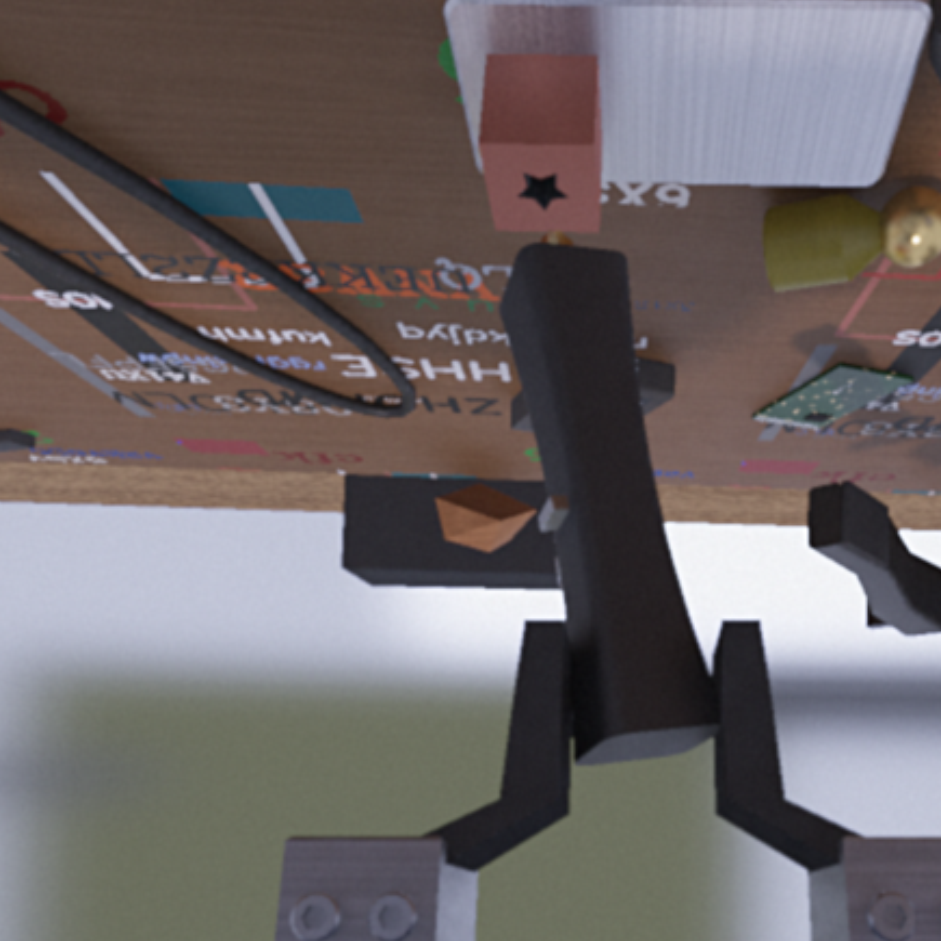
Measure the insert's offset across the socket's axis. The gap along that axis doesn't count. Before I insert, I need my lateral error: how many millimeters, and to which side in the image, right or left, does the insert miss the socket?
2.0 mm, right
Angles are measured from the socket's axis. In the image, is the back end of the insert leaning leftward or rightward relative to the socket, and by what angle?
Rightward, 12°
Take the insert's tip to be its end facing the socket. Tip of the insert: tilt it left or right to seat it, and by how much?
Right by 12°
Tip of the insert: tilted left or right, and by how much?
Left by 12°
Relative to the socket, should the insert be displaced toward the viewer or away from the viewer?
Away from the viewer
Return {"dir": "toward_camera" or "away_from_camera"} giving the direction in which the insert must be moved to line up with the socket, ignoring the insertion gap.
{"dir": "away_from_camera"}
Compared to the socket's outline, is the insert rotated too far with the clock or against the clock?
with
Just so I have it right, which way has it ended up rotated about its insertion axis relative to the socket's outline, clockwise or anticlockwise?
Clockwise
